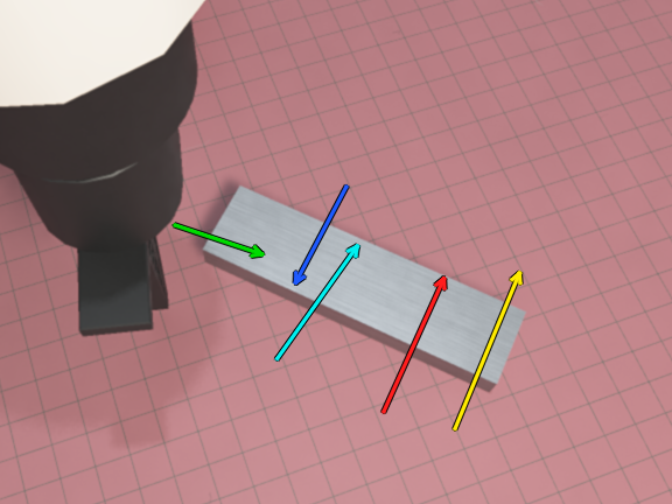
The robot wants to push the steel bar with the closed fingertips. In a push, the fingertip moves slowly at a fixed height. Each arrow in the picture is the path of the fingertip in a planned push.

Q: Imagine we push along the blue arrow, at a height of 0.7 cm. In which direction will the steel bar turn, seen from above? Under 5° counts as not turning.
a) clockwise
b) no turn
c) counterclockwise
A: c
